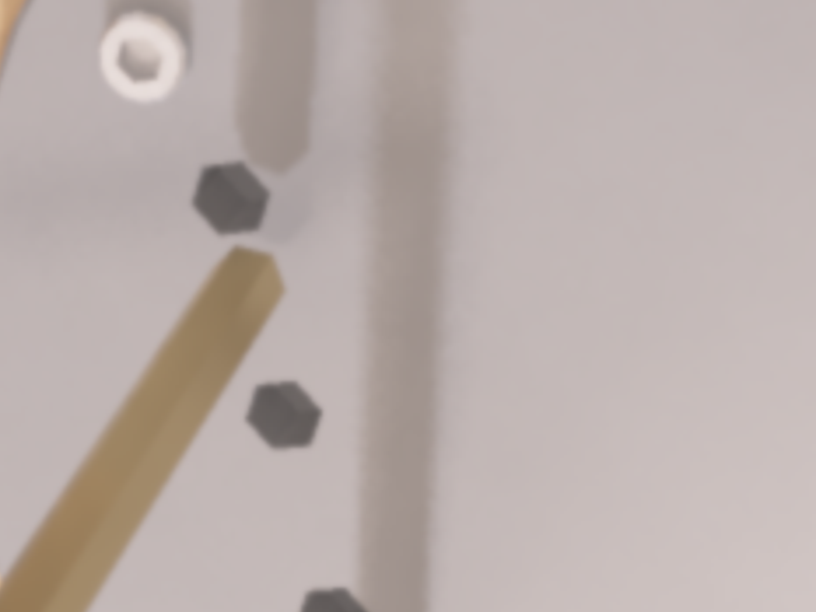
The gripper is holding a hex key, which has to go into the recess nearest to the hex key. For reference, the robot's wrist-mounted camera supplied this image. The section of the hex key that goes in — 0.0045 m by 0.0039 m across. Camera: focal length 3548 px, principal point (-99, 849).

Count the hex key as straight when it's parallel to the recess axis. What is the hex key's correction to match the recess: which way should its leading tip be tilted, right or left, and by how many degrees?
Right, 3 degrees

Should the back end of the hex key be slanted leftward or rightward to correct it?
It should be slanted leftward.

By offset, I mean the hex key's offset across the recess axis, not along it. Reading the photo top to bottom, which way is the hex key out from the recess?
Toward the bottom

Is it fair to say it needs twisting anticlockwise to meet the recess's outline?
Yes

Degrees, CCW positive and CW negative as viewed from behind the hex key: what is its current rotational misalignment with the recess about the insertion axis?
-24°

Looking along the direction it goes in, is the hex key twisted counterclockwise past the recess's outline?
No.

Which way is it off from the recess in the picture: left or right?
Right

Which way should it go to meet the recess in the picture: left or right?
Left
